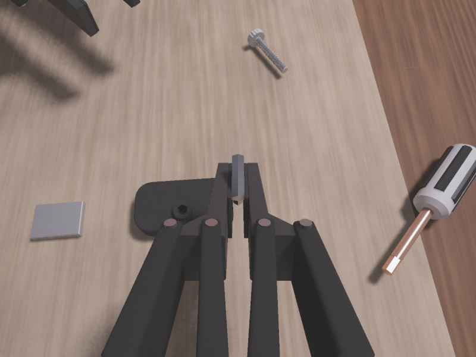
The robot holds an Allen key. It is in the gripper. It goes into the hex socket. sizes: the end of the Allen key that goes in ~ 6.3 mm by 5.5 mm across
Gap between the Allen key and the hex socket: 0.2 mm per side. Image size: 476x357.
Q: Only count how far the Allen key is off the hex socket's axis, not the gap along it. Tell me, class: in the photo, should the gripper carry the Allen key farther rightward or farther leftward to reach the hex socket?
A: It should carry it farther leftward.
